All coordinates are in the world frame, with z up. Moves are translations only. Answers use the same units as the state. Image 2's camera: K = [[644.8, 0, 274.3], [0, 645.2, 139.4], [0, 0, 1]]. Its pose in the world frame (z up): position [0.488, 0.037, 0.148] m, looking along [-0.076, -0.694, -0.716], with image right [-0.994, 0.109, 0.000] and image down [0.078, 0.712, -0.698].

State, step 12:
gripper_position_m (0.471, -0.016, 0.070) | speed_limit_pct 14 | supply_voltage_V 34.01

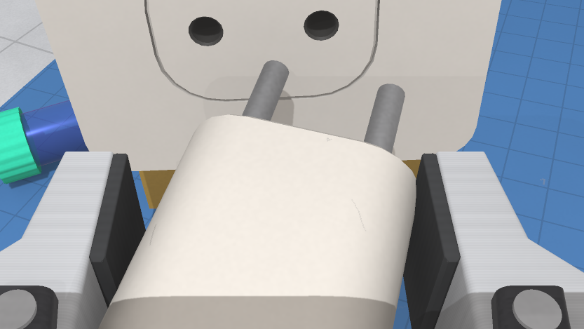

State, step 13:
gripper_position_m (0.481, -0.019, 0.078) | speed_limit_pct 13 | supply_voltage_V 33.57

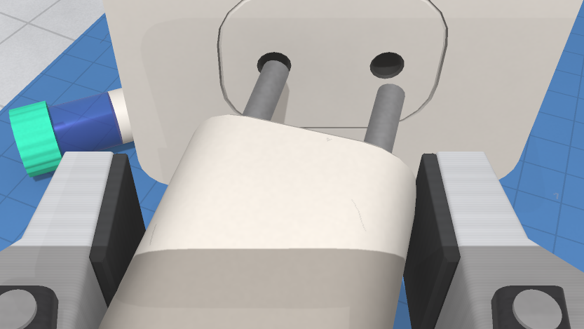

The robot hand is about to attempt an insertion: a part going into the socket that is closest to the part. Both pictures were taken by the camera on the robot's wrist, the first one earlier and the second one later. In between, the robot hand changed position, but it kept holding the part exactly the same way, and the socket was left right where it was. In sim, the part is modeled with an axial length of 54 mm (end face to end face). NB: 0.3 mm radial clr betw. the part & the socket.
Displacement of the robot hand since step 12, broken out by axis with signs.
(0.010, -0.003, 0.008)
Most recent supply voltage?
33.57 V
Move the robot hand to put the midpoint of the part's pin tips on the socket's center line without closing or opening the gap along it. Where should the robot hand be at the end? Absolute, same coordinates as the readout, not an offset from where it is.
(0.481, -0.019, 0.077)
